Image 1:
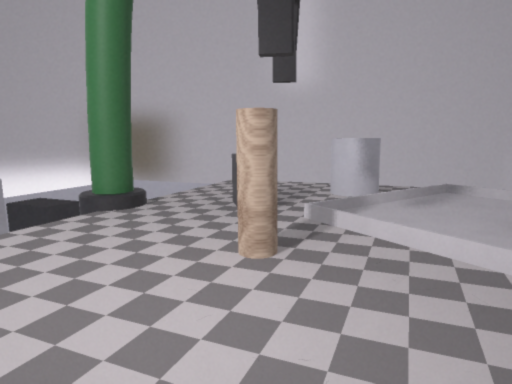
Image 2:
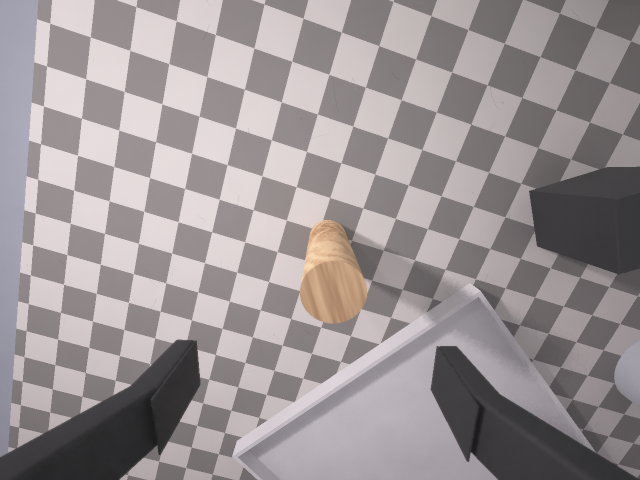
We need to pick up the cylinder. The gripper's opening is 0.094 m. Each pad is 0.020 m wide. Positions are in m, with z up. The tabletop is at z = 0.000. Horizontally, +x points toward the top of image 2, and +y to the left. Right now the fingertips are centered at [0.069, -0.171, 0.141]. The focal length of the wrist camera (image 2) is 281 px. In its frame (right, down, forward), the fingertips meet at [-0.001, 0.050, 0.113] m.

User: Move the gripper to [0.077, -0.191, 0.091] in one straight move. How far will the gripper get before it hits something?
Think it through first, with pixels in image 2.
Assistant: Path of the gripper's tip: [316, 365] to [352, 295]
Height above the table: 0.141 m to 0.091 m
Nothing is in the way.
Answer: All the way
